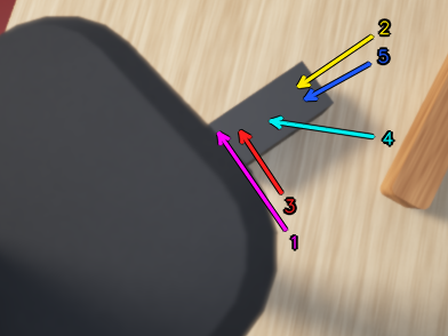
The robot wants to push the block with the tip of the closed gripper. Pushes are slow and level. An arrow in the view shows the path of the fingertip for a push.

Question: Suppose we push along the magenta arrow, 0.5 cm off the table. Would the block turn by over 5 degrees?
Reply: Yes.
